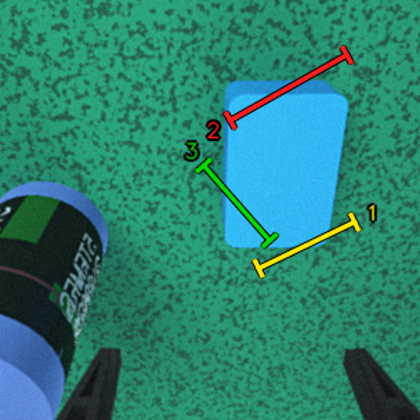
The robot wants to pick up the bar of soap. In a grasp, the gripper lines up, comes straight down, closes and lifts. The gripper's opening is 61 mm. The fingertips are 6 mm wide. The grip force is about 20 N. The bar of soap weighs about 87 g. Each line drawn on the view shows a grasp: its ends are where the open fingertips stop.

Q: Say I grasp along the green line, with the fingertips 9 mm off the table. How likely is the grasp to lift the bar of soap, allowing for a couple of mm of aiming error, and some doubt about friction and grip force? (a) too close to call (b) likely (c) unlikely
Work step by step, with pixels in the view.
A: Open fingertips: (203, 165) and (269, 240)
Way in: clear.
The fingers overlap it by 16 mm from their tips.
They meet a corner or a slope.
That's too steep for friction to hold.
Answer: c
